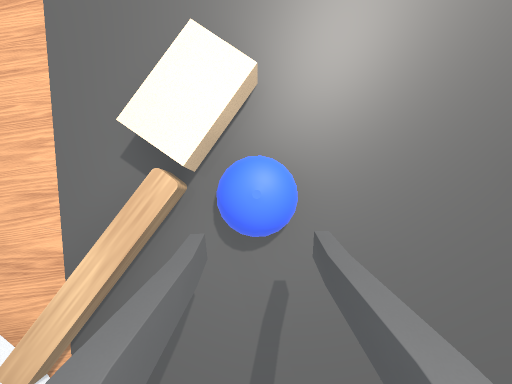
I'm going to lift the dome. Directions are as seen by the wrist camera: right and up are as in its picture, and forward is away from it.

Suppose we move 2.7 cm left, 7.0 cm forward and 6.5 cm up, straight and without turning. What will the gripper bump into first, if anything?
The dome

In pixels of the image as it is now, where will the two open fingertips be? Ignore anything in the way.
(196, 161) and (265, 159)

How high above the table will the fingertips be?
-1.7 cm
